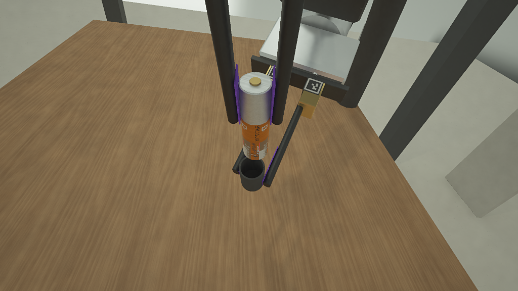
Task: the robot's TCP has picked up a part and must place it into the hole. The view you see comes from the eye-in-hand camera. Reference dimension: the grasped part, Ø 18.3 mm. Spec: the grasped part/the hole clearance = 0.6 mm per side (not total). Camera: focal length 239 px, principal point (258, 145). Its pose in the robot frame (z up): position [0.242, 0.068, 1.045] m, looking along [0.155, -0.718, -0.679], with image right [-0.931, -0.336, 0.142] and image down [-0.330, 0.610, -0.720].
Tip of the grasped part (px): (255, 150)
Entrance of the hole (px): (251, 167)
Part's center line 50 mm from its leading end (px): (255, 102)
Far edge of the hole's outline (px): (251, 156)
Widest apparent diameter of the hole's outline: 23 px
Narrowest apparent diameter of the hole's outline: 21 px
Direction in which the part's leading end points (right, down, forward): [-0.01, 0.57, 0.82]
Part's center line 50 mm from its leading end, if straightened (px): (255, 112)
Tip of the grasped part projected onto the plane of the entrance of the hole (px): (255, 163)
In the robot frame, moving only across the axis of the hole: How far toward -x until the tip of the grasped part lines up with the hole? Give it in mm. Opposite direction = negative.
-1
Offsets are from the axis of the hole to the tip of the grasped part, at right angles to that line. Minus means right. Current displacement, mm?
-3 mm
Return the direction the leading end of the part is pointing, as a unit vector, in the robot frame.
[-0.05, -0.24, -0.97]
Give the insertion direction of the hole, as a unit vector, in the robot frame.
[0.00, -0.36, -0.93]
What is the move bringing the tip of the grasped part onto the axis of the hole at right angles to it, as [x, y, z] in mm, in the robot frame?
[1.4, 4.4, -1.7]
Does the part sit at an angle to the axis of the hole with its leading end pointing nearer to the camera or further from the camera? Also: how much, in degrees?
Nearer, 8 deg
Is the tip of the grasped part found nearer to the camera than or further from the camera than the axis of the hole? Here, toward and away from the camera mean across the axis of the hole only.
Further
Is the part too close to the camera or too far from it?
Too far
